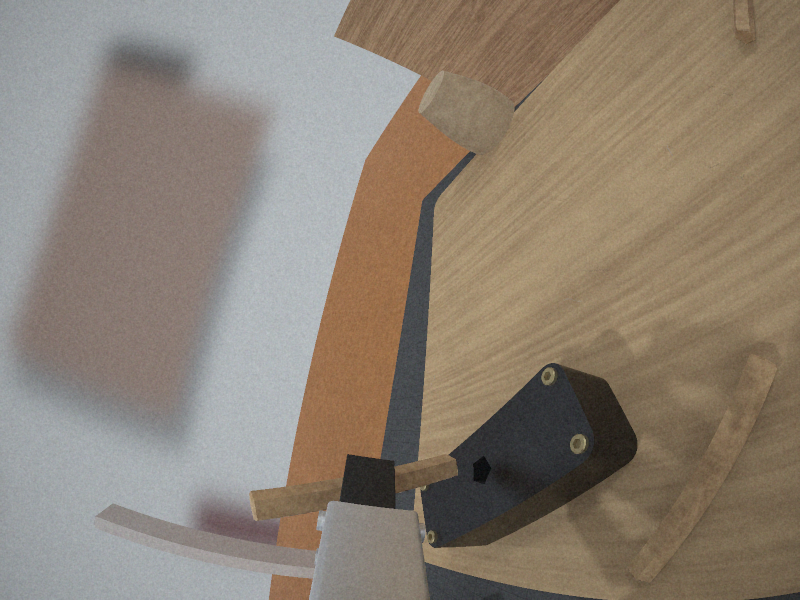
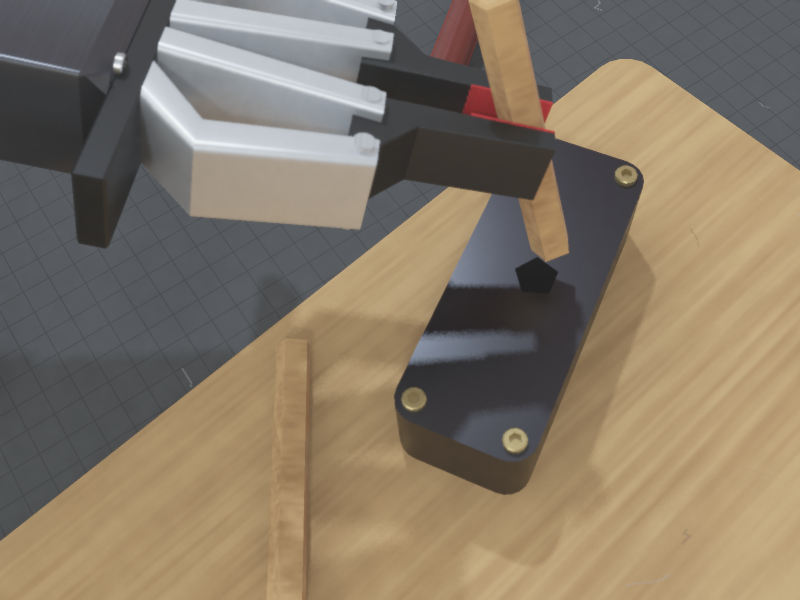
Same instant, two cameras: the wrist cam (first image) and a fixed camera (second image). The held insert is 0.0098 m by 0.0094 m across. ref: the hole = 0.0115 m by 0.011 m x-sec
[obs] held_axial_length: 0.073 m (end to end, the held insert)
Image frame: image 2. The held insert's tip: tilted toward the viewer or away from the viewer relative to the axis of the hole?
toward
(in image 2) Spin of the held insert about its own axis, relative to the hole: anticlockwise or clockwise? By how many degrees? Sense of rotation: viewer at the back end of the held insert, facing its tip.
23° anticlockwise
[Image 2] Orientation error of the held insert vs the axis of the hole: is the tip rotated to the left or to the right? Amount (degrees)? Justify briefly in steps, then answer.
Tip at (552, 248)
50 mm back along its center line: (515, 88)
If it were straight, that would be at (575, 120)
The difference has a component of 65.7 px to the left
At about 4.81 px/mm, that's 65.7 / 4.81 = 13.7 mm
Its back end leans asin(13.7 / 50) = 16° that way, so its tip points to the right
Answer: 16° right
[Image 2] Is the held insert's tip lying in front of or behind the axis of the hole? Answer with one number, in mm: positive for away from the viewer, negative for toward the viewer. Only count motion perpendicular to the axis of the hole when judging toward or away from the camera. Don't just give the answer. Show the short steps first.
Image 2: tip at (552, 248), hole at (536, 276)
Image 1: tip at (451, 465), hole at (481, 470)
Let g be the gap along the axis, d the offset away from image 2's camera, and s the offset to the right in image 2
s ≈ 2.8 mm
In image 2 it looks 7.6 mm out along the axis: 0.5 g + 0.87 d - 0.01 s = 7.6
In image 1 it looks 11.3 mm out along the axis: 0.78 g + 0.47 d + 0.42 s = 11.3
Solving: g = 11.8 mm, d = 2.0 mm
Answer: 2.0
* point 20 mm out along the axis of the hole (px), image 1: (437, 466)
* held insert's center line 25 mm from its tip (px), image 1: (393, 481)
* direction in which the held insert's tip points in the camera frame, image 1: [0.86, 0.01, 0.51]
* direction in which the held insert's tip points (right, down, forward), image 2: [0.27, 0.64, 0.72]
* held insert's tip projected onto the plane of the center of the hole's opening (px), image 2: (547, 271)
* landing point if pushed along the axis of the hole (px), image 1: (476, 468)
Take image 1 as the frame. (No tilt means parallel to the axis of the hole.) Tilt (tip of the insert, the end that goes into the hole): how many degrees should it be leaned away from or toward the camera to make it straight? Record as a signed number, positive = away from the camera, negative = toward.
-3°
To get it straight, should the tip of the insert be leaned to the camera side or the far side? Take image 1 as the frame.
Lean it 3° to the camera side.
